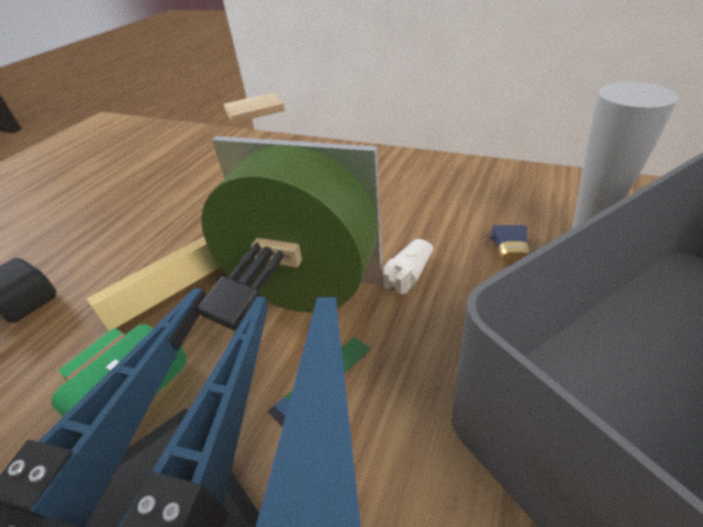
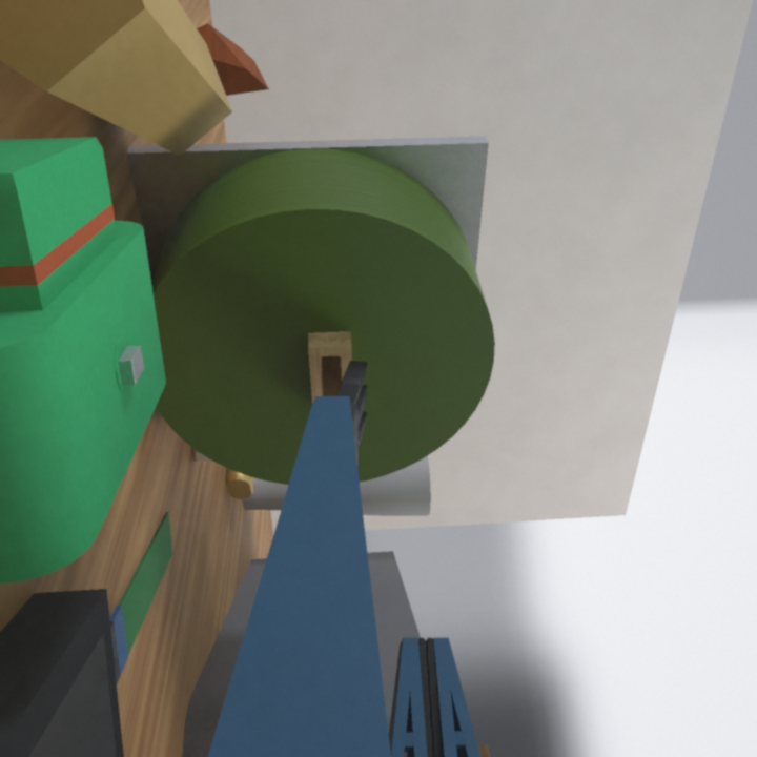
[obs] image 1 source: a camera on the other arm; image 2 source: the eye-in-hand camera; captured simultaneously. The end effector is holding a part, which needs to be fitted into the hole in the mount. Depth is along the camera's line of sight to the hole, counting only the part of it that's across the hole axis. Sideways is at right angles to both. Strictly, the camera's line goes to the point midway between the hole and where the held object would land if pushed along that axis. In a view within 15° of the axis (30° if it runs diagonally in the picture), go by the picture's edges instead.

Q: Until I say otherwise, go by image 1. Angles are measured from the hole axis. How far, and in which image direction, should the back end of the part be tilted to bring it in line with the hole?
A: 2° to the right
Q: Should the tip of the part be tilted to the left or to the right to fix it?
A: The tip should be tilted to the left.
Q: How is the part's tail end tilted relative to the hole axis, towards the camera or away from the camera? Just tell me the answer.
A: away
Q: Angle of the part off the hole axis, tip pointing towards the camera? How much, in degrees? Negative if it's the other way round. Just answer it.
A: 16
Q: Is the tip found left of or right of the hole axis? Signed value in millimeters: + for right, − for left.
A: -3.6
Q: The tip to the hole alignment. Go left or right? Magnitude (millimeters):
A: right, 3.6 mm
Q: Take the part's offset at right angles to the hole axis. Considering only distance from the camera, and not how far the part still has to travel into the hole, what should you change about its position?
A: Move it farther from the camera
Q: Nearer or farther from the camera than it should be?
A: nearer
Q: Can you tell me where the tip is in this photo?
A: [270, 249]
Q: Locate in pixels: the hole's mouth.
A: [274, 256]
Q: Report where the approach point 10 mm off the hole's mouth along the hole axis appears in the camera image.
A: [265, 269]
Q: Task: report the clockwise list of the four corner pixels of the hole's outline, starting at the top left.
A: [257, 250], [290, 254], [291, 262], [259, 257]
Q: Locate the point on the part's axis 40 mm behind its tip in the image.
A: [218, 316]
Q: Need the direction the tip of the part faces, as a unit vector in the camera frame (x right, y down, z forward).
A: [0.46, -0.75, 0.48]
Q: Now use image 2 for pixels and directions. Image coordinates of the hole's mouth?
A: [331, 384]
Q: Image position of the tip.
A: [358, 389]
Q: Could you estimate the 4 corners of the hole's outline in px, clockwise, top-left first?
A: [320, 356], [341, 355], [343, 411], [323, 412]
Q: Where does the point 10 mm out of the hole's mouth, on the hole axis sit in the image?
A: [333, 413]
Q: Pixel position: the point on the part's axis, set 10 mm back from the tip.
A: [351, 410]
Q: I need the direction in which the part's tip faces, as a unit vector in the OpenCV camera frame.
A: [0.13, -0.47, 0.87]
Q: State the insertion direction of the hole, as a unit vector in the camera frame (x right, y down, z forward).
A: [-0.07, -0.64, 0.76]
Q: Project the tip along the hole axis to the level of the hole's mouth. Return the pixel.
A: [358, 384]
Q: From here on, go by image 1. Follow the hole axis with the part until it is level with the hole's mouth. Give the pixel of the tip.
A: [272, 246]
